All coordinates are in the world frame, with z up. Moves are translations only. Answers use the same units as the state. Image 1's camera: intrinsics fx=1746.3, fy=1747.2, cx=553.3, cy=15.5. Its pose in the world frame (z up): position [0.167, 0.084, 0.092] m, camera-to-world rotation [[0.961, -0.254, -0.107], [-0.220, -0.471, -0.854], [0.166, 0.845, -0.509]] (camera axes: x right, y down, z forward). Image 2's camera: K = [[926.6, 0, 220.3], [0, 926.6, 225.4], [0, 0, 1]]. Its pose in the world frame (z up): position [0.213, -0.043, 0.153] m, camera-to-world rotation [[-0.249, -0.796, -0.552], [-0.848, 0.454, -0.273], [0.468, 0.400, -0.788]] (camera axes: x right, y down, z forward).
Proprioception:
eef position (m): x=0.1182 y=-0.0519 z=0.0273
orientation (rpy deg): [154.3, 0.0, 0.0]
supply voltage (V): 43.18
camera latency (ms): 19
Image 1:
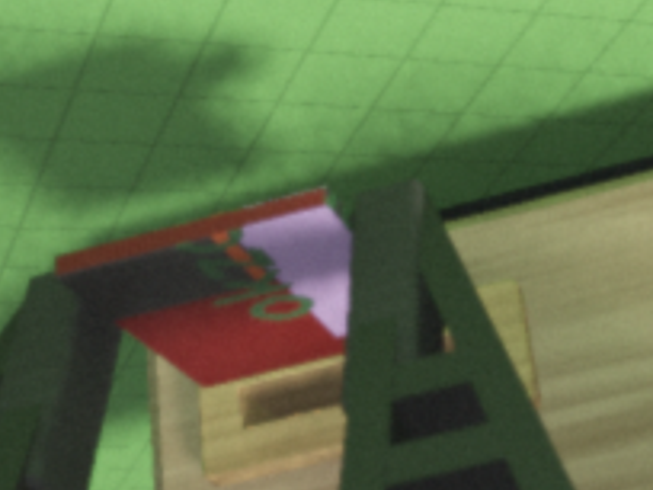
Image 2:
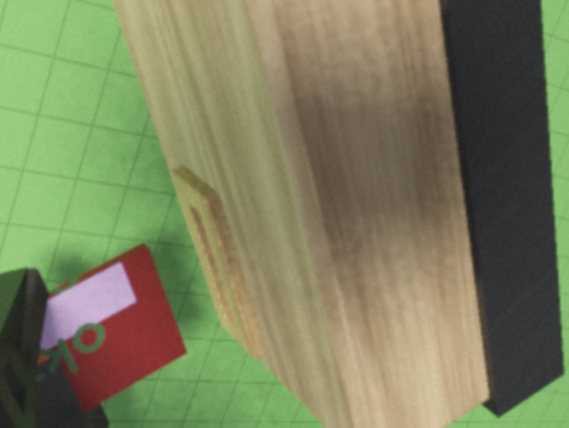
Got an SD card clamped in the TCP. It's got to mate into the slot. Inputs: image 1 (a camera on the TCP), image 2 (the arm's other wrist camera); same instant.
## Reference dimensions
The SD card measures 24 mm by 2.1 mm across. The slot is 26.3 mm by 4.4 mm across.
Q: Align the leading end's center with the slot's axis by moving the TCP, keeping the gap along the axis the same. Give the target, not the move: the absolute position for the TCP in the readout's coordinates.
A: x=0.1192 y=-0.0519 z=0.0273
